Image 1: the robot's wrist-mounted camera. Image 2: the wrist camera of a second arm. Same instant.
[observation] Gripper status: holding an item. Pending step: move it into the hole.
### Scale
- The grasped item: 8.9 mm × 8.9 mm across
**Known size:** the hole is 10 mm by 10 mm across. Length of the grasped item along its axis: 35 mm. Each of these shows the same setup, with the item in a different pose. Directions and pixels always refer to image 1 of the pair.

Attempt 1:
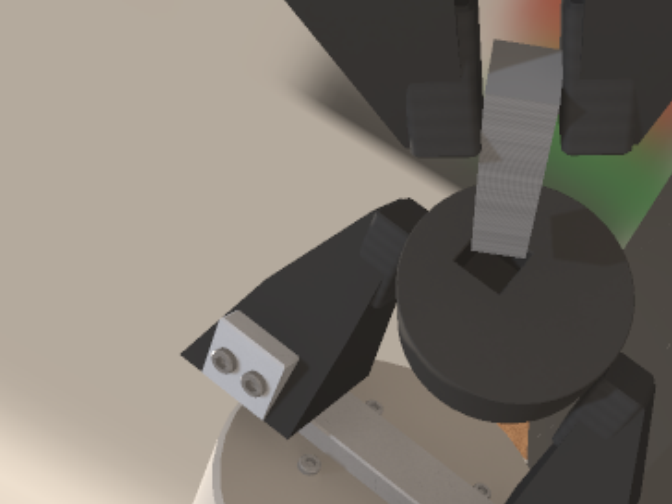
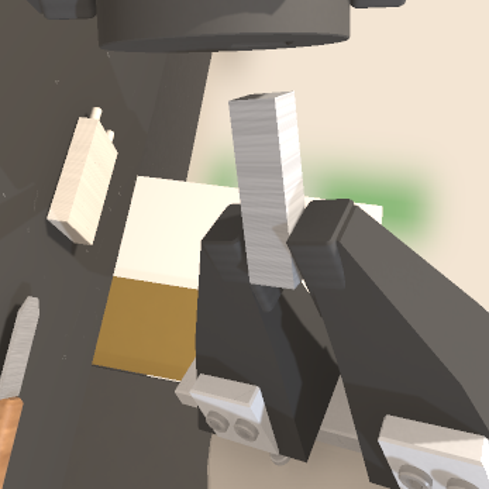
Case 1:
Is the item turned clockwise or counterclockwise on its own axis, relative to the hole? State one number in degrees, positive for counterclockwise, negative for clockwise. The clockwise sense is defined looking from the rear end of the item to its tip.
29

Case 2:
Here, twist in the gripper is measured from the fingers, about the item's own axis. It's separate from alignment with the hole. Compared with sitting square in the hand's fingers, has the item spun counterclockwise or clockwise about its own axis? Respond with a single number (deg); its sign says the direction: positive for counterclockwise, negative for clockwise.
-7

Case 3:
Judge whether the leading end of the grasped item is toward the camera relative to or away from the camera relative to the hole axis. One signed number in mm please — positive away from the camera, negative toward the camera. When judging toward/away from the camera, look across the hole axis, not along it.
0.3

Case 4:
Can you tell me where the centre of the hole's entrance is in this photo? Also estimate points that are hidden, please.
[493, 256]

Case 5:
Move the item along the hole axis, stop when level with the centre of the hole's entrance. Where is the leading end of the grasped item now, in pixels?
[495, 255]

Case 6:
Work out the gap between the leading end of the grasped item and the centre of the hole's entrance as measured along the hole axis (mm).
9.0 mm

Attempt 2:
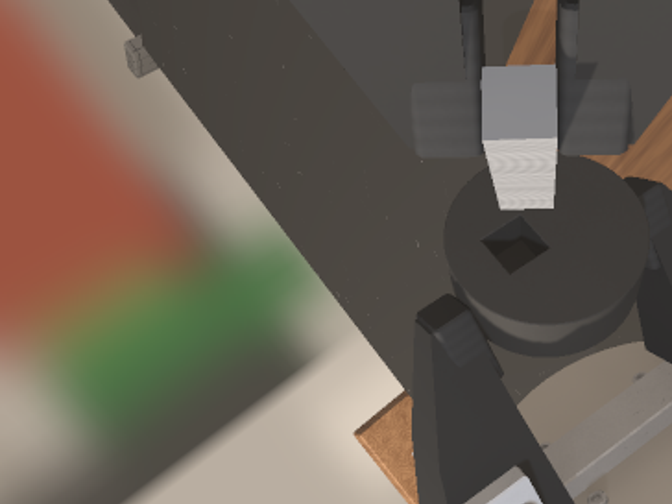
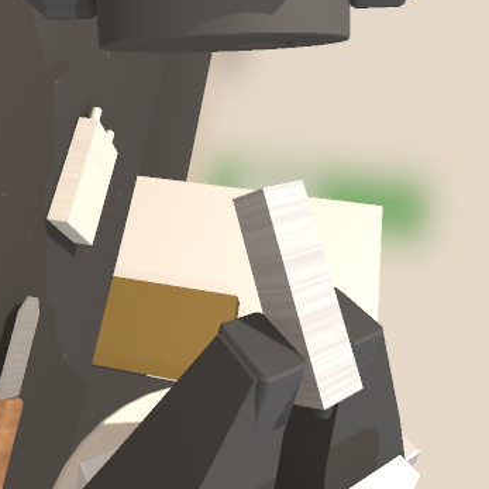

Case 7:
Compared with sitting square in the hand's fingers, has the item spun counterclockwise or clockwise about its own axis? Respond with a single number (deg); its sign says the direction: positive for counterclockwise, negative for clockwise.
0

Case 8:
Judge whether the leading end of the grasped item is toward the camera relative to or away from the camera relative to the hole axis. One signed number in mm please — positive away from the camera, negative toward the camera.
-4.0

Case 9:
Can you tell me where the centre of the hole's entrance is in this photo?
[515, 243]

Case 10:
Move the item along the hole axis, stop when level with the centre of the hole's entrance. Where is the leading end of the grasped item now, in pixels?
[527, 259]

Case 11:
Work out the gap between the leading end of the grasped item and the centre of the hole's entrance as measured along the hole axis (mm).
24.9 mm

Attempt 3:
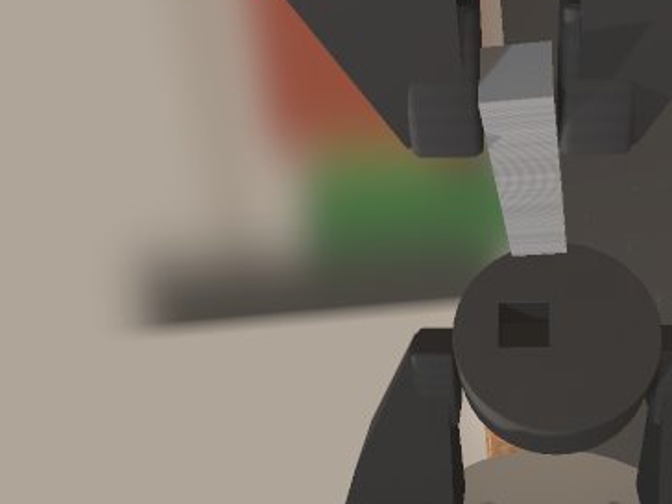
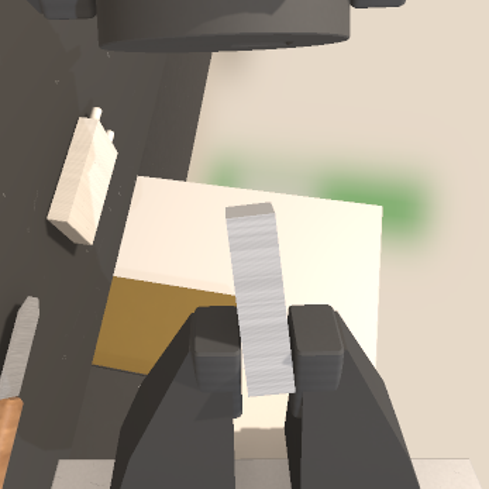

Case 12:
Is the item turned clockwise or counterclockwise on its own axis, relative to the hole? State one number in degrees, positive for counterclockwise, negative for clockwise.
0

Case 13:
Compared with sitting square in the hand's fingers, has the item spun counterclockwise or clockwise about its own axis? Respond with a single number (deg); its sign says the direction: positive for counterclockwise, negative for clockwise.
0

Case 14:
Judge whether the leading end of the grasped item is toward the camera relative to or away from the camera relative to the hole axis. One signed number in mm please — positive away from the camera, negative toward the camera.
2.2

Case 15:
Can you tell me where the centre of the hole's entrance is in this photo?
[523, 323]

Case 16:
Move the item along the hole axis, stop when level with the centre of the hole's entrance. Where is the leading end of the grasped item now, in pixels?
[536, 314]

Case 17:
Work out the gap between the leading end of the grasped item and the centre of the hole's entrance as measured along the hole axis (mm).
30.2 mm

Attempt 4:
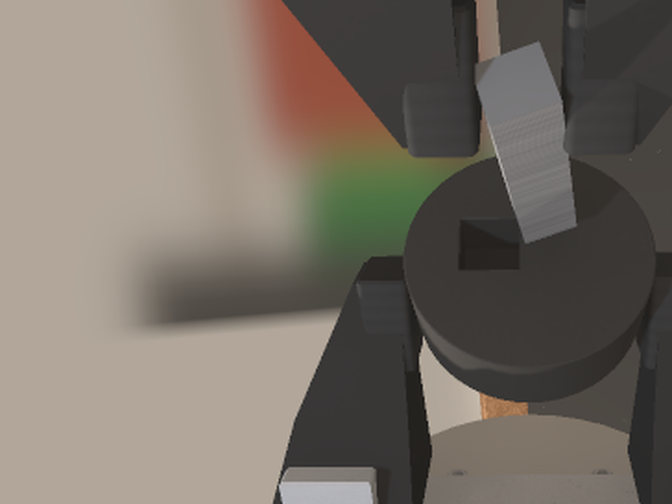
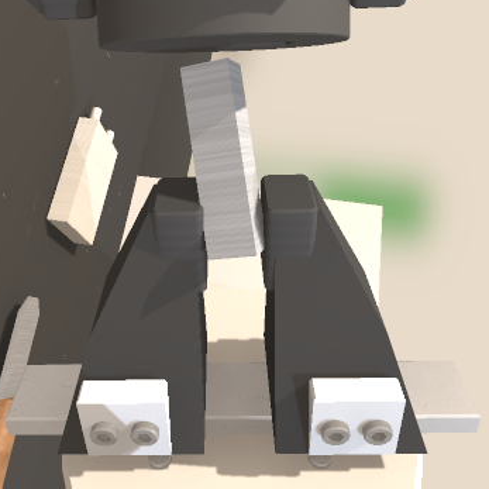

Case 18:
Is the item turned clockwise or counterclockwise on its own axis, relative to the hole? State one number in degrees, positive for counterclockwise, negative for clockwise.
16

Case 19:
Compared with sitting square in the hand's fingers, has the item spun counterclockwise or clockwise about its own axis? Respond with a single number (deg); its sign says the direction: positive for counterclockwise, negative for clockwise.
17

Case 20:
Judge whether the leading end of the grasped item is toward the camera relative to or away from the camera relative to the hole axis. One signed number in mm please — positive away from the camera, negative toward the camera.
3.6

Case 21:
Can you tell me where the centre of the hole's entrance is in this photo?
[489, 242]

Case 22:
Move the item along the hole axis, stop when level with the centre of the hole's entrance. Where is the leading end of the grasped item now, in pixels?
[542, 223]

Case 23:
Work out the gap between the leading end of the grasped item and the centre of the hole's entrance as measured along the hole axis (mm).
3.3 mm

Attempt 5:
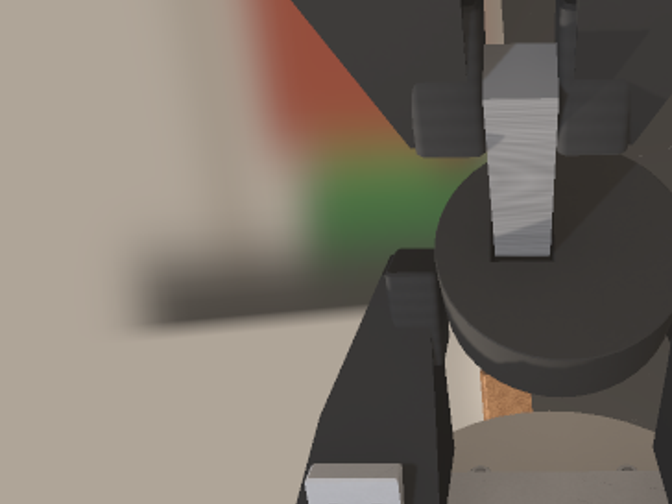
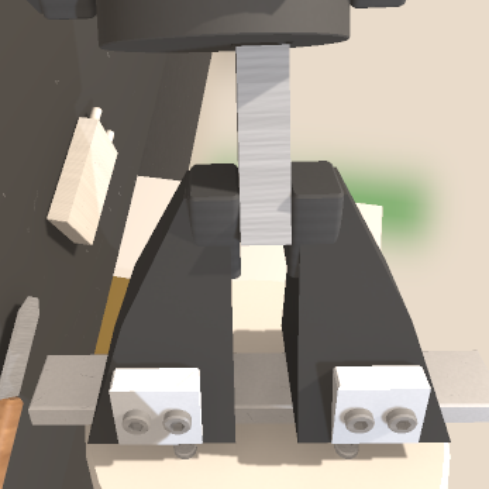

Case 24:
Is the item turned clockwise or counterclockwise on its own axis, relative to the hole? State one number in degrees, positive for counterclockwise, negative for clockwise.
0

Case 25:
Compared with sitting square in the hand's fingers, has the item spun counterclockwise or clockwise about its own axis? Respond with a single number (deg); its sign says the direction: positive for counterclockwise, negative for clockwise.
0

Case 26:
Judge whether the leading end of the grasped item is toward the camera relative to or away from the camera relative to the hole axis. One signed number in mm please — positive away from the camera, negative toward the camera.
0.0

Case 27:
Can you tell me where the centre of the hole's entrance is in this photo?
[522, 233]

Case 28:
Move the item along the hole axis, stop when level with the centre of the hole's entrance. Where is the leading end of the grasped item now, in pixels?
[522, 233]

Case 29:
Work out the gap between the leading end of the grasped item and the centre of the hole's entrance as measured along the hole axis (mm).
0.4 mm

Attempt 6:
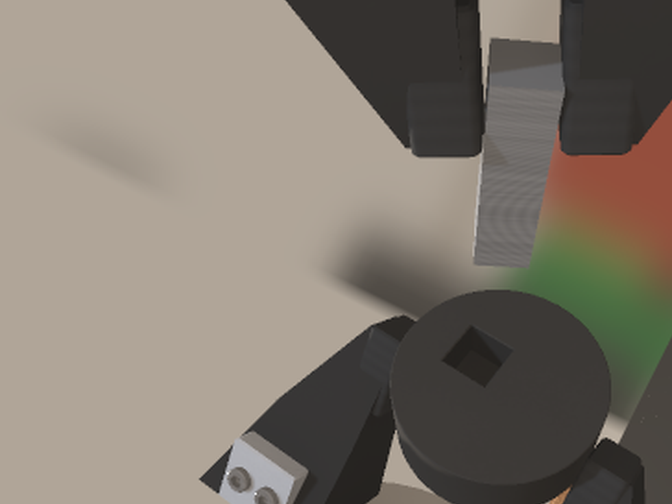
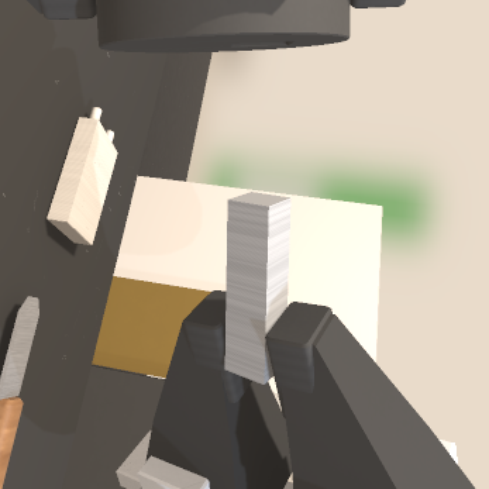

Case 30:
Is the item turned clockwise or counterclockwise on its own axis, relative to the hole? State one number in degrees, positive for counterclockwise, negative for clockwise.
33

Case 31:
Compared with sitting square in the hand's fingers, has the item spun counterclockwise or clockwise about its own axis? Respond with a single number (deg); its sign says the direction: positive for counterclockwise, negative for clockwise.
0

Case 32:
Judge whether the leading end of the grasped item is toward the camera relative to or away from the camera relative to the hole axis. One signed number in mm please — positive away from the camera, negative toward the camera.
3.8

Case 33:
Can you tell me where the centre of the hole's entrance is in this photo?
[478, 354]

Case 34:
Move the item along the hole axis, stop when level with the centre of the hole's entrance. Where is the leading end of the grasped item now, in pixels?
[493, 339]

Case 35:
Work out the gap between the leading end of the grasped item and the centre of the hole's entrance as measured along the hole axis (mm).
28.7 mm
